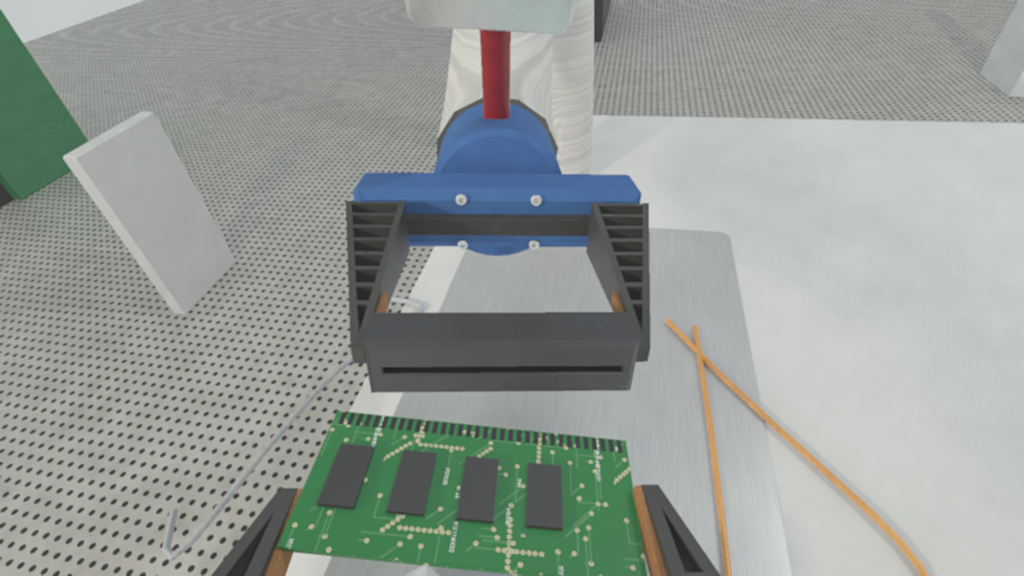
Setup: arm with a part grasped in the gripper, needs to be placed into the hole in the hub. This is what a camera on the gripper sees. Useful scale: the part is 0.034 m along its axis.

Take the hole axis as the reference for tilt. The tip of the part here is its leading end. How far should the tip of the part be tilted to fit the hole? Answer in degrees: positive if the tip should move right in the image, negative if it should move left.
-5°

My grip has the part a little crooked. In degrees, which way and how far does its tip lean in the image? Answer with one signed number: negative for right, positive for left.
-5°

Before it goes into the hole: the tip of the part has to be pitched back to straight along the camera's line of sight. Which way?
Away from the lens

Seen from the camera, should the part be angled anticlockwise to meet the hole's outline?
Yes

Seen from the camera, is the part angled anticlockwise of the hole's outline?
No

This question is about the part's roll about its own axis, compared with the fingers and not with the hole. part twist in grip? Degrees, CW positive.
+3°

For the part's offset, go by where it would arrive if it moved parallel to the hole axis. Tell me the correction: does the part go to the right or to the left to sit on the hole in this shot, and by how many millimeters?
To the right, 6 millimeters

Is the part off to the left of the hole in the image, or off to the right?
It's off to the left.

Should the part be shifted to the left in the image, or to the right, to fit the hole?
It should be shifted to the right.

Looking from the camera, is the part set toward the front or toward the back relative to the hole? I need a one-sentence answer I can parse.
It is set toward the front.
